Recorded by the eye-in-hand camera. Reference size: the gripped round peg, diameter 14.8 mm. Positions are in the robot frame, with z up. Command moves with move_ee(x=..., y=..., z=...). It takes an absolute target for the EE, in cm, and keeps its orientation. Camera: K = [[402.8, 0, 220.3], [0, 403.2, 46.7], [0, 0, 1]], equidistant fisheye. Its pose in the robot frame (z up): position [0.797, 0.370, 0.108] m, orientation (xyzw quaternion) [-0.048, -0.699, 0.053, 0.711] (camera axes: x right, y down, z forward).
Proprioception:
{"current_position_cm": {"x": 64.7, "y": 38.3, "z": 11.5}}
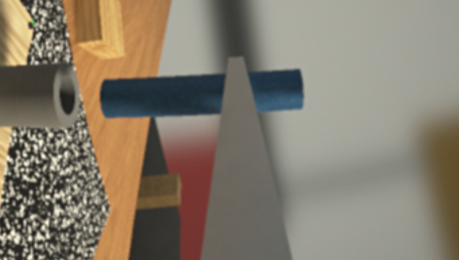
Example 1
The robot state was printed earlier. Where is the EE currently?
{"x": 64.7, "y": 38.3, "z": 11.5}
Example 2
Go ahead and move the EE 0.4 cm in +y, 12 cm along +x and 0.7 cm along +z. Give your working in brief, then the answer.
Now at {"x": 64.7, "y": 38.3, "z": 11.5}
Move by {"x": 12.0, "y": 0.4, "z": 0.7}
x: 64.7 + 12.0 = 76.7
y: 38.3 + 0.4 = 38.7
z: 11.5 + 0.7 = 12.2
Answer: move_ee(x=76.7, y=38.7, z=12.2)
